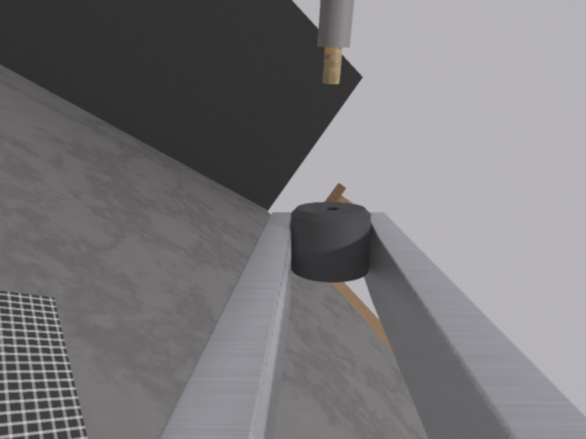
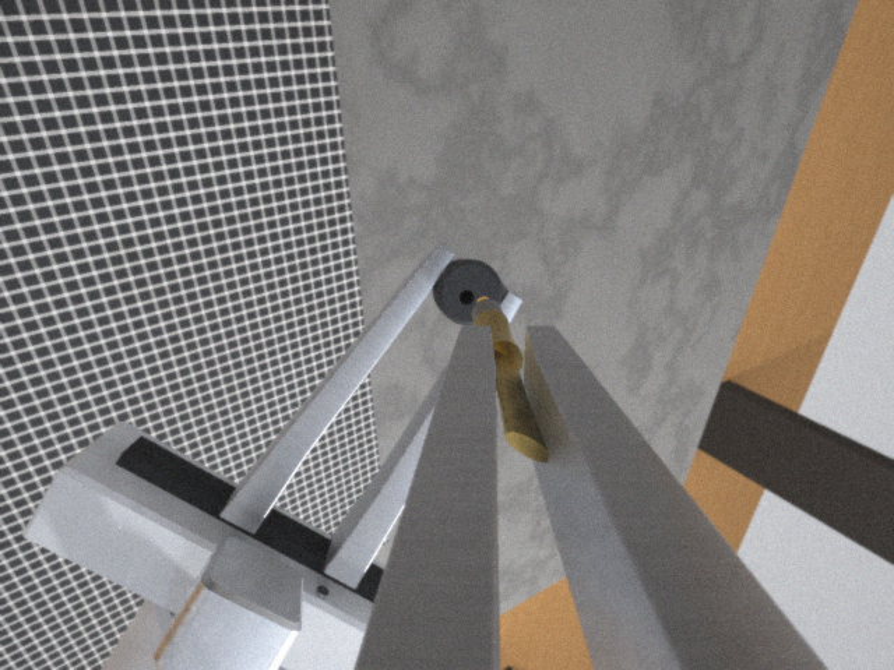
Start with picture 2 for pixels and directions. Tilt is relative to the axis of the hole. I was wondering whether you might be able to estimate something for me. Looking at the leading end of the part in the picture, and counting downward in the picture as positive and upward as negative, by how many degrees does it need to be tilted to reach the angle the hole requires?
+11.8°

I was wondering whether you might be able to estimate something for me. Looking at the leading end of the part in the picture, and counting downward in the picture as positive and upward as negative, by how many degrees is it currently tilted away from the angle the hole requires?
-11.8°

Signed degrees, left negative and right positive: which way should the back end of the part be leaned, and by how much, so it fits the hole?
+4.5°

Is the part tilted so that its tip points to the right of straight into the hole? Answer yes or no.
yes

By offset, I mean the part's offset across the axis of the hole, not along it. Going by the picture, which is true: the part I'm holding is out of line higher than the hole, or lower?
higher

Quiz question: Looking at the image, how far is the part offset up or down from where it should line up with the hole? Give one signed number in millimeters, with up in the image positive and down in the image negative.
+0.6 mm
